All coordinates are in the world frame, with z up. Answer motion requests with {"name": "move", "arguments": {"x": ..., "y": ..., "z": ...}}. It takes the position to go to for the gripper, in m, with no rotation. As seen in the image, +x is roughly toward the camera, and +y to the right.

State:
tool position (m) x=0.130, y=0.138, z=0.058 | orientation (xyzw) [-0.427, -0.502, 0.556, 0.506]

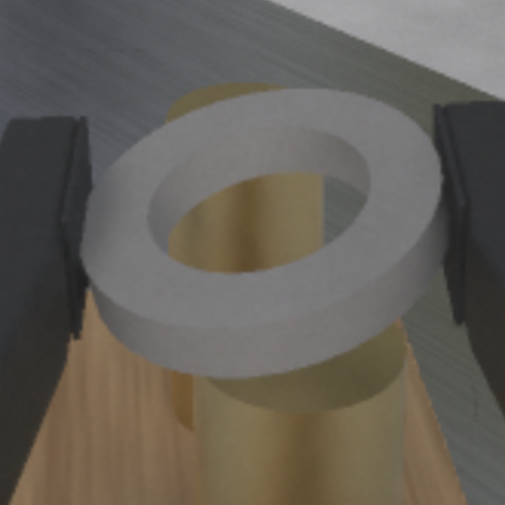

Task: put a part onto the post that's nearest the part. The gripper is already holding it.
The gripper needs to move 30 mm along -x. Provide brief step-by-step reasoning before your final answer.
Now at x=0.130, y=0.138, z=0.058
Move by x=-0.030, y=0.000, z=0.000
x: 0.130 - 0.030 = 0.100
y: 0.138 + 0.000 = 0.138
z: 0.058 + 0.000 = 0.058
=> {"name": "move", "arguments": {"x": 0.100, "y": 0.138, "z": 0.058}}
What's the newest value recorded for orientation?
[-0.427, -0.502, 0.556, 0.506]
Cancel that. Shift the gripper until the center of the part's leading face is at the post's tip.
{"name": "move", "arguments": {"x": 0.131, "y": 0.142, "z": 0.046}}
